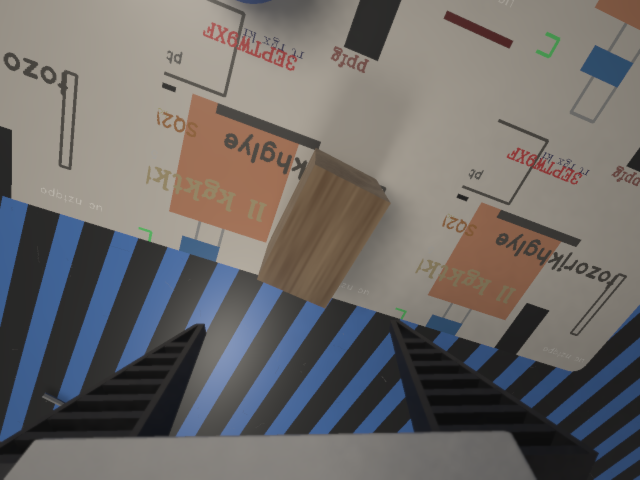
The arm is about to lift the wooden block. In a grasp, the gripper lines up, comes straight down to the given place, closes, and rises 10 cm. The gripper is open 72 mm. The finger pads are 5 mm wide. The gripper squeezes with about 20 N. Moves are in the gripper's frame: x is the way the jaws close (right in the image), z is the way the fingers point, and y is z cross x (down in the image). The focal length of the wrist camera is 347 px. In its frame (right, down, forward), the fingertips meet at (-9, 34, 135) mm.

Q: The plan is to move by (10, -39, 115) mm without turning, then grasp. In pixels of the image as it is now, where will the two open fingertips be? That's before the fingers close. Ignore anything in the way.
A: (265, 164) and (376, 162)

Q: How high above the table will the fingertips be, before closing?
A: 15 mm

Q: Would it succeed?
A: No.

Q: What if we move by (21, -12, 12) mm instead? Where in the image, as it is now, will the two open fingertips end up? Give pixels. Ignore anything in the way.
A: (260, 285) and (437, 282)

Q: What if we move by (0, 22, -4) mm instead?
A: (210, 379) and (388, 376)
